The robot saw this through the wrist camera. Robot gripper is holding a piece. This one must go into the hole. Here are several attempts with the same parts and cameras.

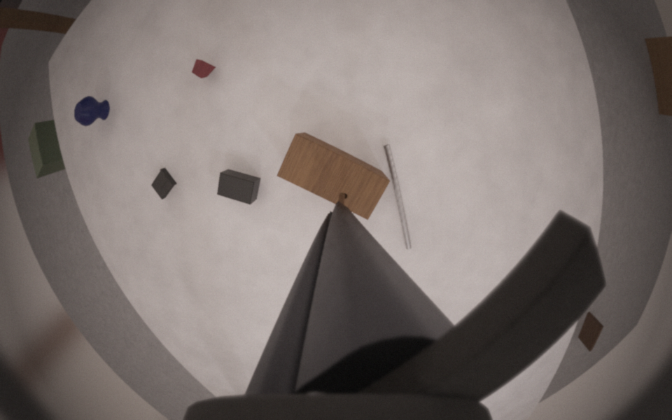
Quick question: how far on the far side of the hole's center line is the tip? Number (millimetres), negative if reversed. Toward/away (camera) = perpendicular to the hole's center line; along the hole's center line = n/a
-3
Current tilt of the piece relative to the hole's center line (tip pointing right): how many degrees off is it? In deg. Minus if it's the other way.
1
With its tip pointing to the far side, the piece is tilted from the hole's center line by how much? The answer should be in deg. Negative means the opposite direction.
-2
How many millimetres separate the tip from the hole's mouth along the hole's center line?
Can't tell exactly from this far: roughly 0 to 14 mm. A closer look would settle it.

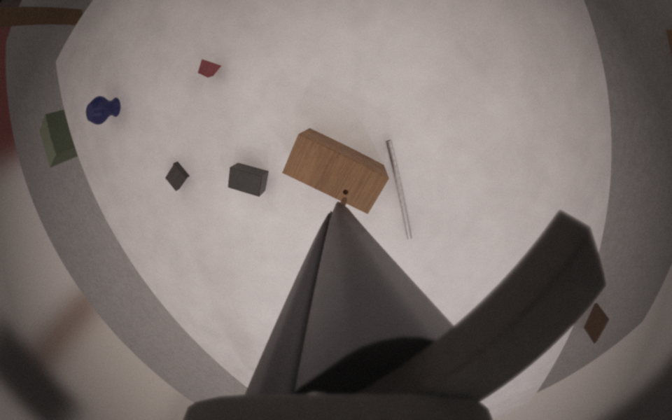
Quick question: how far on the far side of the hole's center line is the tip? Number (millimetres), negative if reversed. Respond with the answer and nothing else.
-2
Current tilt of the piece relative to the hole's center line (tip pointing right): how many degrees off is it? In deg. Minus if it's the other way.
3
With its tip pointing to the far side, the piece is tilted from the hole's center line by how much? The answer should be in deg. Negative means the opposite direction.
9
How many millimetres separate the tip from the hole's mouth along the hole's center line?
22 mm

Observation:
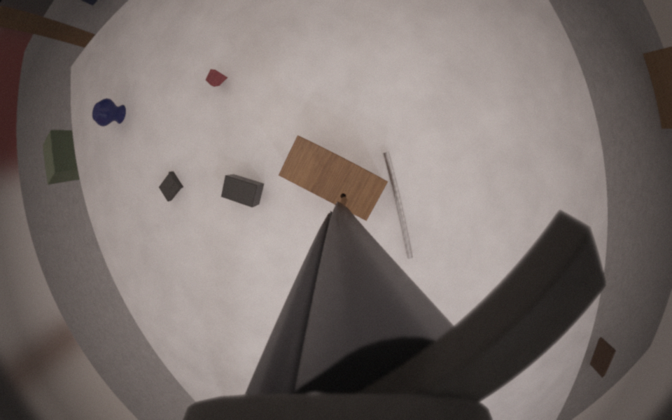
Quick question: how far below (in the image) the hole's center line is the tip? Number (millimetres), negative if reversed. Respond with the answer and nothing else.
1
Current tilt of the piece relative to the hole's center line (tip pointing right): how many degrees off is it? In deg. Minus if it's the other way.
3
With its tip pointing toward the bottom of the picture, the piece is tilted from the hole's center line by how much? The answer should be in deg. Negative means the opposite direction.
-5
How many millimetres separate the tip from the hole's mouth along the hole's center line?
Can't tell exactly when looking along the axis: roughly 0 to 18 mm. A look from the side would settle it.

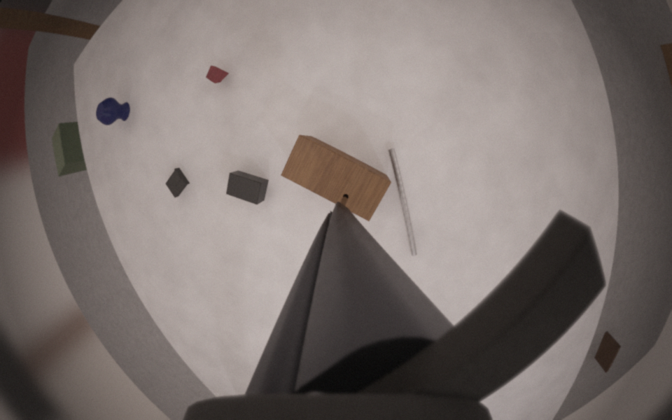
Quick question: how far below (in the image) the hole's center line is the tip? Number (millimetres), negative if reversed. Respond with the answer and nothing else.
0
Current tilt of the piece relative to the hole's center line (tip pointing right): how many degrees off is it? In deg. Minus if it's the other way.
0
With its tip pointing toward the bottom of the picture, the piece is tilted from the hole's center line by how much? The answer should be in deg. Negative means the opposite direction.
0
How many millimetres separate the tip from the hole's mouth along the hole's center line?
Can't tell exactly when looking along the axis: roughly 0 to 17 mm. A look from the side would settle it.

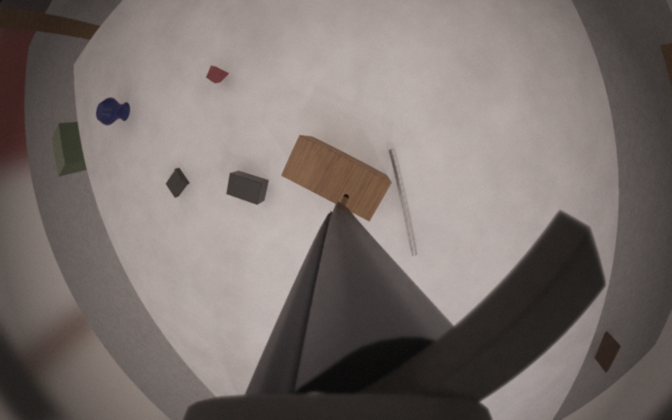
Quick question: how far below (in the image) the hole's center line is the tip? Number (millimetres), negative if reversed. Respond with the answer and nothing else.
0
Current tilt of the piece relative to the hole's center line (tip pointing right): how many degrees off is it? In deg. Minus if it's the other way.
0
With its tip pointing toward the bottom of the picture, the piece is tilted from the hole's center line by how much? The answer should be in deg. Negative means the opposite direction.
0
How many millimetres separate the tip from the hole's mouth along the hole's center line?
Can't tell exactly when looking along the axis: roughly 0 to 17 mm. A look from the side would settle it.

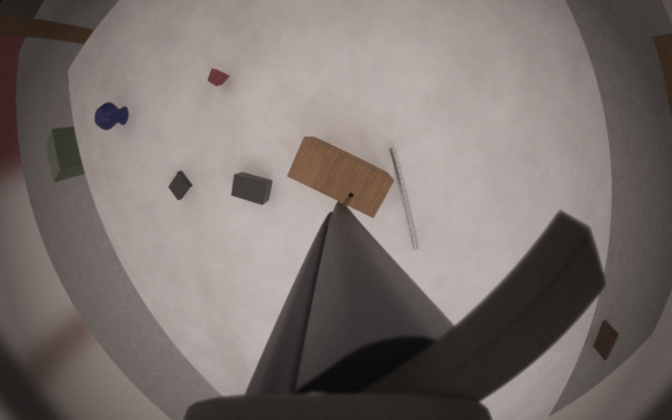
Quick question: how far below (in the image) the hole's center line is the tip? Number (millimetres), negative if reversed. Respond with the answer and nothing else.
-1
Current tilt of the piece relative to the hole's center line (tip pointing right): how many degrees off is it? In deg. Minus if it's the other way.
6
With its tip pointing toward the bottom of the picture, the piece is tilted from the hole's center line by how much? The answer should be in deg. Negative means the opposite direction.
1
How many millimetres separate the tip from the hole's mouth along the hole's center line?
Can't tell exactly when looking along the axis: roughly 4 to 25 mm. A look from the side would settle it.

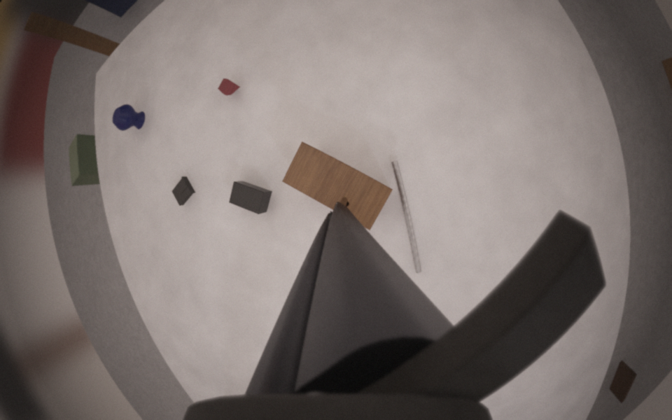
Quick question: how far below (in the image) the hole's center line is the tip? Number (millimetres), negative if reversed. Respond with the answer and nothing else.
-4
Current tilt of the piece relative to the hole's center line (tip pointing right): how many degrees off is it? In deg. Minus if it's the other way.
-3
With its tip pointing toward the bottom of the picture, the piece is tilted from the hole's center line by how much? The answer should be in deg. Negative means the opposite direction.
-9
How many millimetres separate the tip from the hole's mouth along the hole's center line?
Can't tell exactly when looking along the axis: roughly 0 to 12 mm. A look from the side would settle it.
